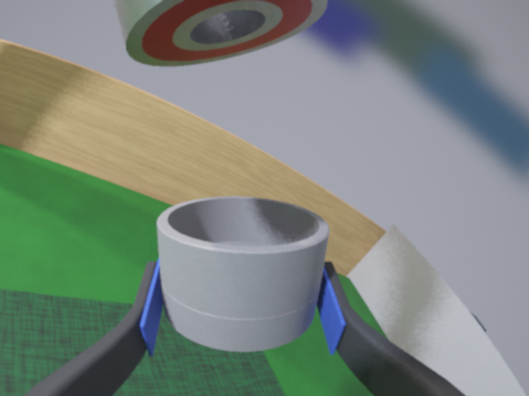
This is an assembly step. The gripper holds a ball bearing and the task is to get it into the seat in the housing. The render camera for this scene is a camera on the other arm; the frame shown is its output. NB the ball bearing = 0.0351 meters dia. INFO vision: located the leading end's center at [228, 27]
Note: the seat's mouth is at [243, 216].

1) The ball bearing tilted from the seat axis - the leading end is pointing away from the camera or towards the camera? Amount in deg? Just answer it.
towards, 7°
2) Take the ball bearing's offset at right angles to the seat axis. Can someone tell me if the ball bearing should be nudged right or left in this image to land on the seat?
It should be nudged right.
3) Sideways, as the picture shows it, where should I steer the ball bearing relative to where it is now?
Further right
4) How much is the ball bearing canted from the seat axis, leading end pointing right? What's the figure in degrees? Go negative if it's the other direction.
17
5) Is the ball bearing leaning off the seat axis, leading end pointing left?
no
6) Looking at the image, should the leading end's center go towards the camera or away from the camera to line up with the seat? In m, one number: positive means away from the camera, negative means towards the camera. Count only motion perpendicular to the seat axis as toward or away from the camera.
0.0150
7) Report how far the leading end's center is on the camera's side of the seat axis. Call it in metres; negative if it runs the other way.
0.0150
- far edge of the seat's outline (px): [242, 198]
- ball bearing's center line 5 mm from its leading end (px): [220, 5]
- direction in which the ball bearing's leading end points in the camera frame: [0.26, 0.92, 0.31]
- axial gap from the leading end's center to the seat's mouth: 0.0396 m
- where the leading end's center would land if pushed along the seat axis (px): [222, 239]
